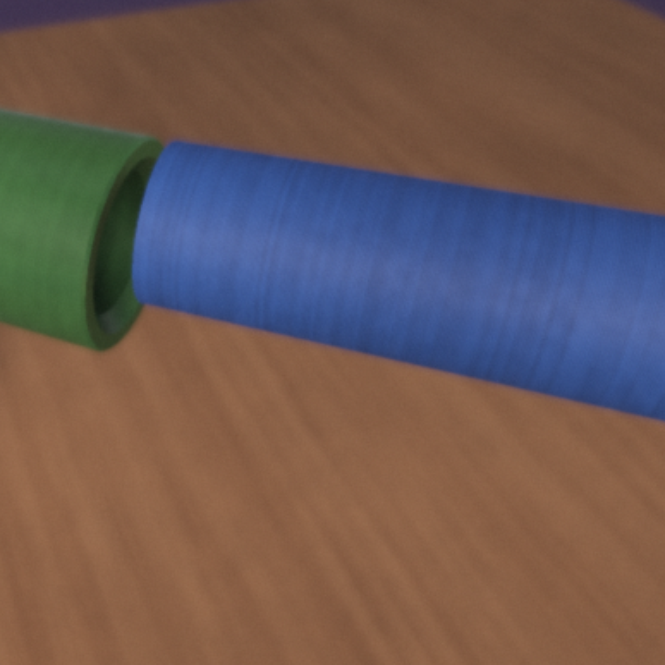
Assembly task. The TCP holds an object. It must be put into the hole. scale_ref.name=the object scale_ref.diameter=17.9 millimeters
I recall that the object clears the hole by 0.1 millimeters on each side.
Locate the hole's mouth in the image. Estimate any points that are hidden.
(131, 246)

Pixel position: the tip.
(160, 222)

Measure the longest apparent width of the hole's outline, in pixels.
150

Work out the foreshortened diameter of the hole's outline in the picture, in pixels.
49

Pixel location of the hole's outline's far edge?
(154, 251)

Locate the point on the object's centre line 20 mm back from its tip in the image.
(355, 259)

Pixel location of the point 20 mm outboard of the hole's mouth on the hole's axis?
(298, 286)

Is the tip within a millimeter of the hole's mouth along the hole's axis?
No

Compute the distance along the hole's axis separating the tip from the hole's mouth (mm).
6.5

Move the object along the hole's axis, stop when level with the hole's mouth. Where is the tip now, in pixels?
(105, 210)

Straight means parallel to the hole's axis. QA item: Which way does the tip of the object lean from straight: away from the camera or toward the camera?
The tip leans 3.5° toward the camera.

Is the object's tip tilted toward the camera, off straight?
Yes.

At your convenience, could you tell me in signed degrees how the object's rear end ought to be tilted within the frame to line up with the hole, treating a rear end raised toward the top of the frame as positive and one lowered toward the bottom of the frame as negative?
-1.9°

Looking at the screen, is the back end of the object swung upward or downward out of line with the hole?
upward

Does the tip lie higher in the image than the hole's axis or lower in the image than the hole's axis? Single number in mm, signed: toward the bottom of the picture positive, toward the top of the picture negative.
-3.4

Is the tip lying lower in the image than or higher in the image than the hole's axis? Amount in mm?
3.4 mm higher

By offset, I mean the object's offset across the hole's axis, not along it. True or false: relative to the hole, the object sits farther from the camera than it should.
False
